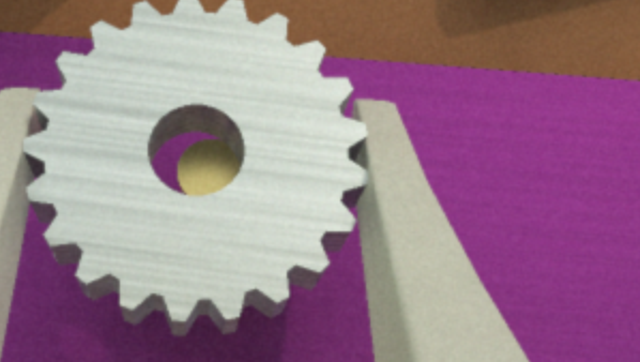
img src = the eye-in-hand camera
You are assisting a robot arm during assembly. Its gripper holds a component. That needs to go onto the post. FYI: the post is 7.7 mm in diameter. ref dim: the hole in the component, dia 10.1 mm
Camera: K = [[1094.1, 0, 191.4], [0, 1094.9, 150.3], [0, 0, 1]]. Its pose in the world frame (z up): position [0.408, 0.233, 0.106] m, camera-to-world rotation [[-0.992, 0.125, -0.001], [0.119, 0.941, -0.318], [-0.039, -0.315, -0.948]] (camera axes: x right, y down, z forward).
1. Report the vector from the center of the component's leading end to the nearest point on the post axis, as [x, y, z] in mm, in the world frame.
[-1.8, -1.0, 0.0]
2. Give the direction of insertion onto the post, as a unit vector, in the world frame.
[0.00, 0.00, -1.00]
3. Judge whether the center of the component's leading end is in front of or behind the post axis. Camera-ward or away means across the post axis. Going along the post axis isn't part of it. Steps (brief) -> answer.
Leading end at [195, 174], post at [211, 170]
Gap along the axis ≈ 2.4 mm
Pushed straight on, it lands at [196, 180]
Its miss has a component of 8.5 px toward the viewer
Scale that way ≈ 8.43 px/mm
Offset = 8.5 / 8.43 = 1.0 mm
Final answer: In front
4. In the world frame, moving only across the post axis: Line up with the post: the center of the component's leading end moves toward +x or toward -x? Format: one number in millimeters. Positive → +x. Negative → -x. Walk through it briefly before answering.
Move to the right ≈ 1.8 mm, along [-1.00, 0.03, 0.00]
Move away from the viewer ≈ 1.0 mm, along [-0.03, -1.00, 0.00]
x: 1.8 × -1.0 + 1.0 × -0.03 = -1.8 mm
Final answer: -1.8
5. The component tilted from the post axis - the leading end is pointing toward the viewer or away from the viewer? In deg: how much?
0 deg
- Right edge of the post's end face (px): [244, 167]
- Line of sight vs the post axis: 17 deg
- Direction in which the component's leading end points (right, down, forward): [-0.01, 0.33, 0.95]
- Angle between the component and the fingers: 56 deg
